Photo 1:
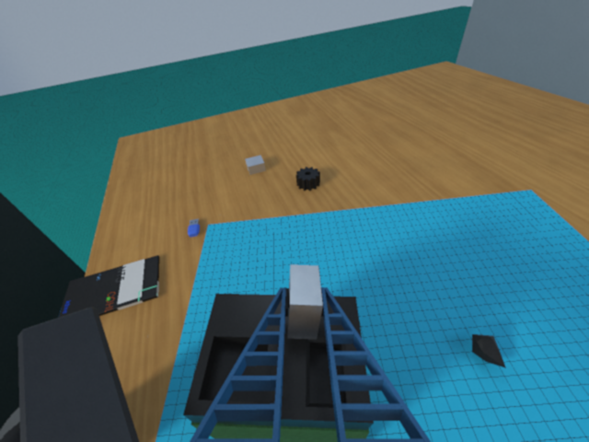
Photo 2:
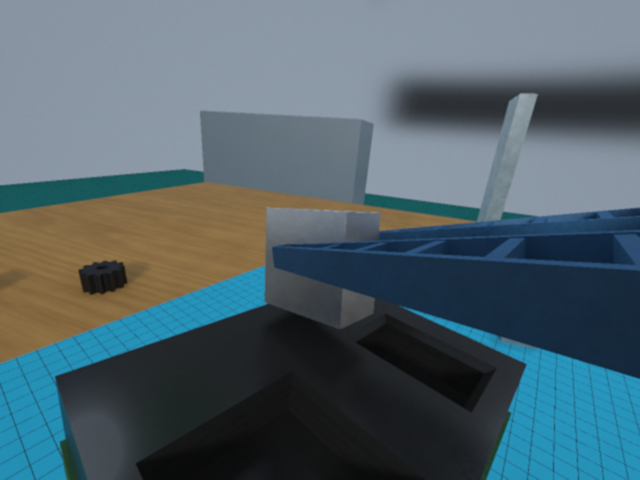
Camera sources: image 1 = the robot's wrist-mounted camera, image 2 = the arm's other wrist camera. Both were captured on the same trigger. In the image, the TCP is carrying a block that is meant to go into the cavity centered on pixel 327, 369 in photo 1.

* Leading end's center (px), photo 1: (301, 317)
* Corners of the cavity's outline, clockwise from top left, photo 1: (309, 340), (341, 341), (347, 403), (309, 402)
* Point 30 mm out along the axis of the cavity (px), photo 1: (331, 346)
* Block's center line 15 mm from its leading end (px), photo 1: (303, 299)
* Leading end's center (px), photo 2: (317, 307)
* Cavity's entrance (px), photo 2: (418, 351)
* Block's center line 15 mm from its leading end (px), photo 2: (319, 256)
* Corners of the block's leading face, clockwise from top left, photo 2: (264, 302), (300, 292), (373, 313), (340, 329)
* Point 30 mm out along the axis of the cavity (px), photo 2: (446, 246)
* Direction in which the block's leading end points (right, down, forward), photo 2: [-0.04, 0.99, 0.14]
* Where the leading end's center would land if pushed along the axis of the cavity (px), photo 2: (314, 325)
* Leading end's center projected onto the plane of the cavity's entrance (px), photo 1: (301, 321)
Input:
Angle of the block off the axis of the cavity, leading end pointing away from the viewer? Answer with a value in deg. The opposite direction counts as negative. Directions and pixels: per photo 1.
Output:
-10
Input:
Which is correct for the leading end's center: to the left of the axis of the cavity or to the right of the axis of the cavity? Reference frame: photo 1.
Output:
Left
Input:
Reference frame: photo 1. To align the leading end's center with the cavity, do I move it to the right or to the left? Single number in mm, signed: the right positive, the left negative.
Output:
16.1
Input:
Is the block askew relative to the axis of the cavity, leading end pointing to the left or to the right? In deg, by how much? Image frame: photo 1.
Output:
Left, 3 degrees
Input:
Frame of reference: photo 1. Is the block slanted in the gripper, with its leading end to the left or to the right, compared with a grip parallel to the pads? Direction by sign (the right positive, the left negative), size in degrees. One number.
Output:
-5
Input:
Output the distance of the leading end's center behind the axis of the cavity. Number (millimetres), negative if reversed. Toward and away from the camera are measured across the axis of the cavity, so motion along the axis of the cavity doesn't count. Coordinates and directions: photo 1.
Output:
24.6
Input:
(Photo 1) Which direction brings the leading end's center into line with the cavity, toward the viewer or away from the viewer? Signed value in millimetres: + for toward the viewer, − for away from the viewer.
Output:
24.6
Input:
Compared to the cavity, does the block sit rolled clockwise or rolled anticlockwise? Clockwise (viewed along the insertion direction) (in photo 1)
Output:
Anticlockwise
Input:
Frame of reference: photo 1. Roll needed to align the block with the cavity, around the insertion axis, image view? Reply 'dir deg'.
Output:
cw 2
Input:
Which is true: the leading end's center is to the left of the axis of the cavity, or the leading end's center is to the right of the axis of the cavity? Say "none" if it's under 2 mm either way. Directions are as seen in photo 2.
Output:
Left
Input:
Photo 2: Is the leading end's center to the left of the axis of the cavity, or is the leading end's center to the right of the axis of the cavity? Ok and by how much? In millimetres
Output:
Left, 29.4 mm
